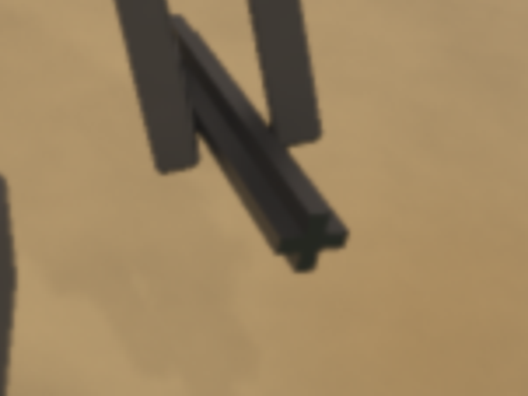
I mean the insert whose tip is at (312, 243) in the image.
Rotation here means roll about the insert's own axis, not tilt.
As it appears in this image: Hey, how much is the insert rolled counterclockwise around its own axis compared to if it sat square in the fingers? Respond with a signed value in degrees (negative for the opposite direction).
-19.8

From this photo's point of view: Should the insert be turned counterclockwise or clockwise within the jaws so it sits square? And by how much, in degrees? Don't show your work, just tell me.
19.8 degrees counterclockwise

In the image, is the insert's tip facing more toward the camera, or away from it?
Toward

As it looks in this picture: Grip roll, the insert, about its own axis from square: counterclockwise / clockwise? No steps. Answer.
Clockwise
